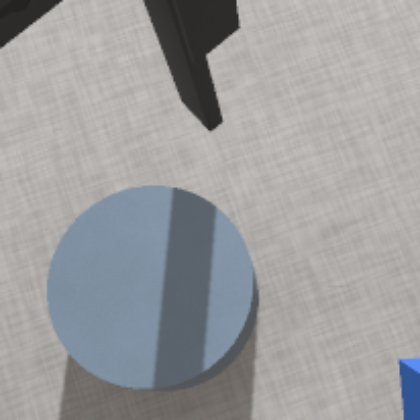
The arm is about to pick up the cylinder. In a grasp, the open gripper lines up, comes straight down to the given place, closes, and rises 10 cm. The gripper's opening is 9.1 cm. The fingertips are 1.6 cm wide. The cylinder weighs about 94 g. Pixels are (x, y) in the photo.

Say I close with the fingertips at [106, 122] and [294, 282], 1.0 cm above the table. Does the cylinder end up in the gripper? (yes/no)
no
